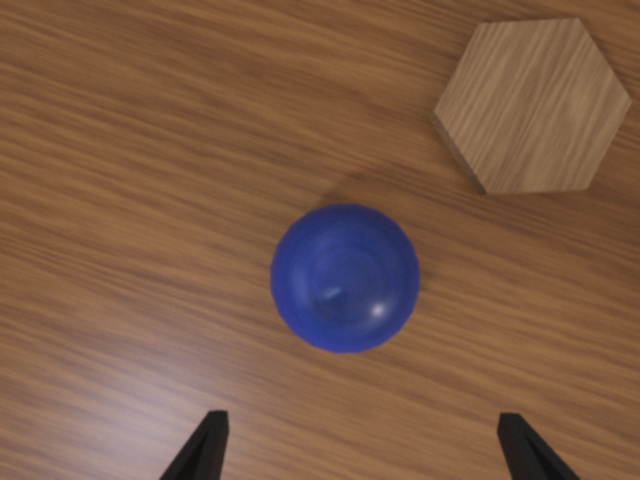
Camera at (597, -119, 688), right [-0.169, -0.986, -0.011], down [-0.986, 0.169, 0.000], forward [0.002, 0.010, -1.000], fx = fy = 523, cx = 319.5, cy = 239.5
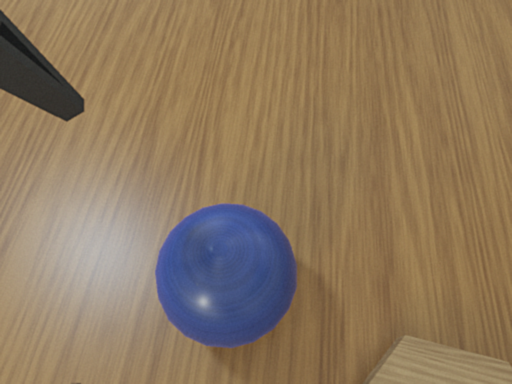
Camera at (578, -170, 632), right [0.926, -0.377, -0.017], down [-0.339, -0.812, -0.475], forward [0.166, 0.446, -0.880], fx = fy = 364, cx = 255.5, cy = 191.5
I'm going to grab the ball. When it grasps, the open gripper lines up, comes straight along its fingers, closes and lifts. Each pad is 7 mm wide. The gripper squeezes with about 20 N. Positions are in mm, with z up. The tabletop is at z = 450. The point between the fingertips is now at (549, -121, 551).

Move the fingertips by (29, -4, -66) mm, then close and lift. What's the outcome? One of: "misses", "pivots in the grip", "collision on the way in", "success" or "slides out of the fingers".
success
